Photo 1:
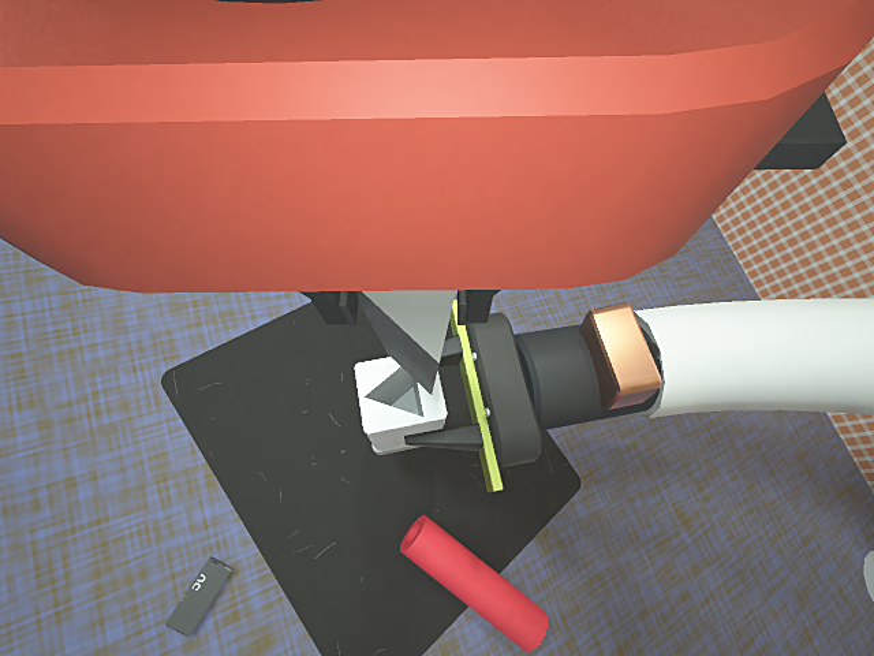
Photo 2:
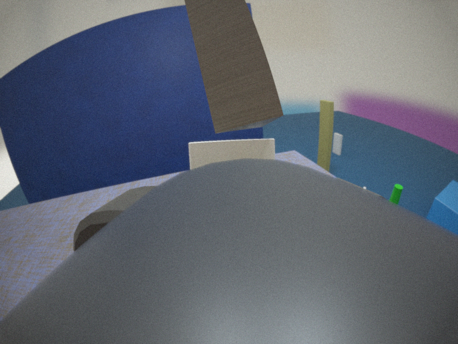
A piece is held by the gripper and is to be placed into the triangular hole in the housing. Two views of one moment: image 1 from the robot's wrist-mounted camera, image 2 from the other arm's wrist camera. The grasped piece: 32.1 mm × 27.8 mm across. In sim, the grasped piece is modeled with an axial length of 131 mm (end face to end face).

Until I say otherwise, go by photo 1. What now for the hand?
Swing the piece's back end 10.5 deg away from the camera, pivoting on its tip. Turn it 24.5 deg counterclockwise, as seen from its back end. Shift the piece 12 mm left and 13 mm toward the camera. Then slide it straight in.

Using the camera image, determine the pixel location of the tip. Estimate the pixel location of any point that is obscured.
[421, 362]

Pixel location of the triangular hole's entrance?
[400, 390]

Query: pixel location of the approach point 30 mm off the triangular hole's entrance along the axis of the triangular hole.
[397, 373]

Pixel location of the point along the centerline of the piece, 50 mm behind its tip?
[420, 346]

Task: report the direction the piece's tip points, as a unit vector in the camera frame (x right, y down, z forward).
[-0.03, 0.21, 0.98]

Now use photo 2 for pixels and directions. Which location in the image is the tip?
[253, 125]

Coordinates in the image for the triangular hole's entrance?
[229, 140]

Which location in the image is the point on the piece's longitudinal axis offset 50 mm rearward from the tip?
[229, 37]

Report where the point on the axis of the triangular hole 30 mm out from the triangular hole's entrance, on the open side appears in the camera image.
[227, 87]

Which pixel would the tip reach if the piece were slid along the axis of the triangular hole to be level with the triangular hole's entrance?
[253, 139]

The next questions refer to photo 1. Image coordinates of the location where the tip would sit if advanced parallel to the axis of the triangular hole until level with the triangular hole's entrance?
[421, 366]

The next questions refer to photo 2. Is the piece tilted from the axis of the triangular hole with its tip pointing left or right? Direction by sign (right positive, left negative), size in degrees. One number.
+10.5
